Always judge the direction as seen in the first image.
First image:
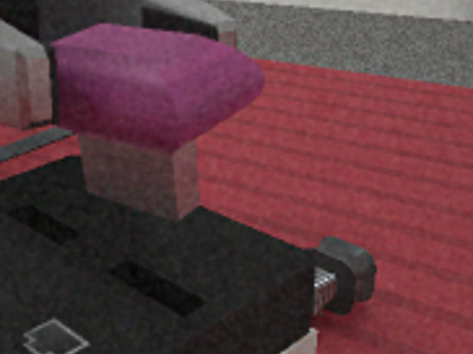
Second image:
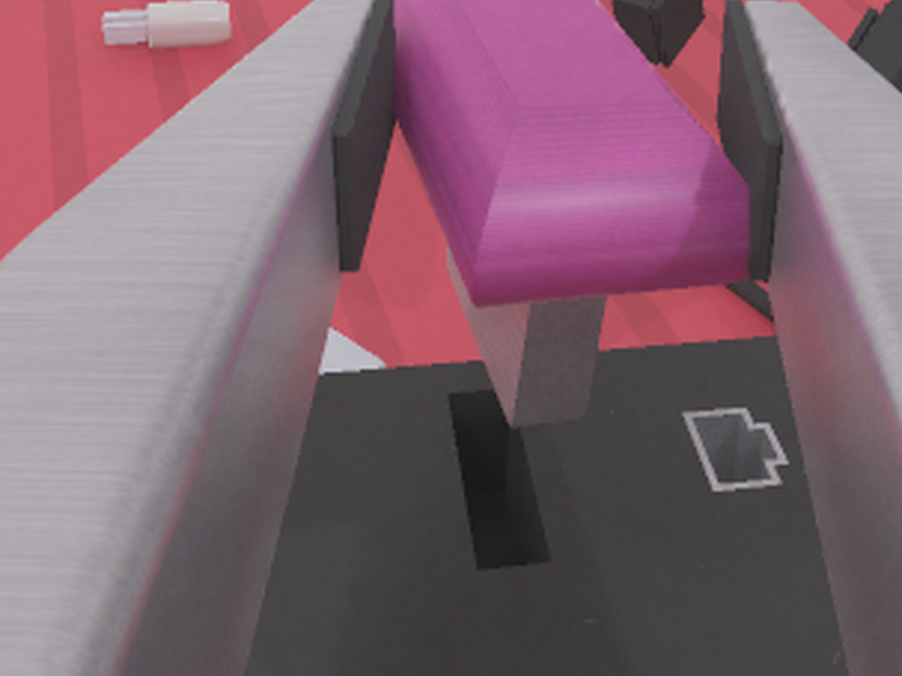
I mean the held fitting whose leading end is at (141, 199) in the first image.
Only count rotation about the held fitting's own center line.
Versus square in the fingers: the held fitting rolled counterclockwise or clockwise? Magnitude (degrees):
counterclockwise, 19°

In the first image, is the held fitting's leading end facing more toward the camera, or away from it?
away
